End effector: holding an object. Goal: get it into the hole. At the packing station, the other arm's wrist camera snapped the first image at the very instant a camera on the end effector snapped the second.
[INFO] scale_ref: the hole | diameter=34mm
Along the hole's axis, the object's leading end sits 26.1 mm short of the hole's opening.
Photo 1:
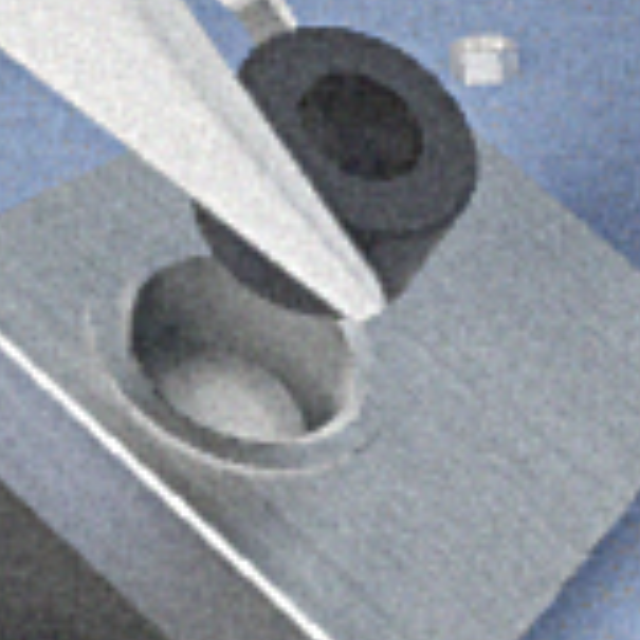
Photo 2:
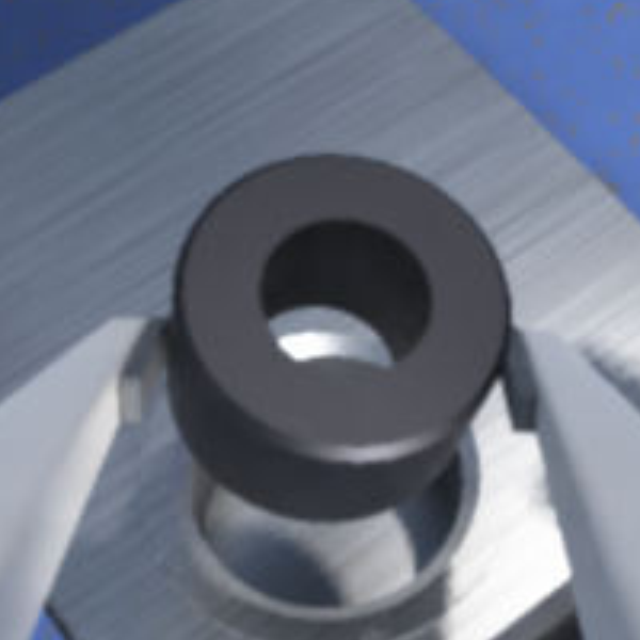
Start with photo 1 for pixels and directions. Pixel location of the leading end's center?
(310, 212)

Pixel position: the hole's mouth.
(250, 335)

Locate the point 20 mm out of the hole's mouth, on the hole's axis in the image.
(297, 243)

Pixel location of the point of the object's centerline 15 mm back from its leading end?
(351, 144)

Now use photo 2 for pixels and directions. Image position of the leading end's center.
(319, 376)

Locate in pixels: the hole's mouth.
(325, 470)

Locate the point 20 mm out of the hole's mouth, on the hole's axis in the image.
(322, 398)

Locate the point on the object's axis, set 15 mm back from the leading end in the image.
(340, 312)

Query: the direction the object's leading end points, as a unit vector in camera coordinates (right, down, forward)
[-0.18, 0.44, 0.88]

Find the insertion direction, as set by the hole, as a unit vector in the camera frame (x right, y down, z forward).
[-0.03, 0.49, 0.87]

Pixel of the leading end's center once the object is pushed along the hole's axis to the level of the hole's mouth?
(323, 473)

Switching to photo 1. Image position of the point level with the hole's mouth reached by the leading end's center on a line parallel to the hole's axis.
(247, 334)

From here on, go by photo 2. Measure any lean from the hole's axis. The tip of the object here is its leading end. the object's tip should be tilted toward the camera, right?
yes

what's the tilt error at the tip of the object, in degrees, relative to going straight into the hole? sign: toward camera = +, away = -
-3°
